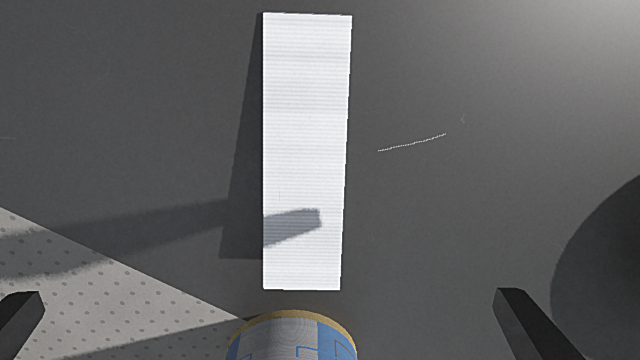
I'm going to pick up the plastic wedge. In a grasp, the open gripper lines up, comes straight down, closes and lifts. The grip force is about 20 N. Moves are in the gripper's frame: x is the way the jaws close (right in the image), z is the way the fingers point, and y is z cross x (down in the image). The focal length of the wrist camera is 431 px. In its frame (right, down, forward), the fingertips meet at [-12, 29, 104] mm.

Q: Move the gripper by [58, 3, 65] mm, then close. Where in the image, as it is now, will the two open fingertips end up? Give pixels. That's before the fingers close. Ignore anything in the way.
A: [294, 184] and [578, 184]

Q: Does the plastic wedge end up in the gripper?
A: No

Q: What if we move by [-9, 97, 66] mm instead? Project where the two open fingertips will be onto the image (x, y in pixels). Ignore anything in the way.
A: [159, 355] and [386, 353]

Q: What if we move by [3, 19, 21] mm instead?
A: [109, 298] and [467, 295]

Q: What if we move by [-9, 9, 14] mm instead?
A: [45, 288] and [436, 285]

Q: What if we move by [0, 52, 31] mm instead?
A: [132, 349] and [434, 346]

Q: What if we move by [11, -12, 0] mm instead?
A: [76, 260] and [551, 257]

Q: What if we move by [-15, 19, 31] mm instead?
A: [67, 278] and [402, 275]
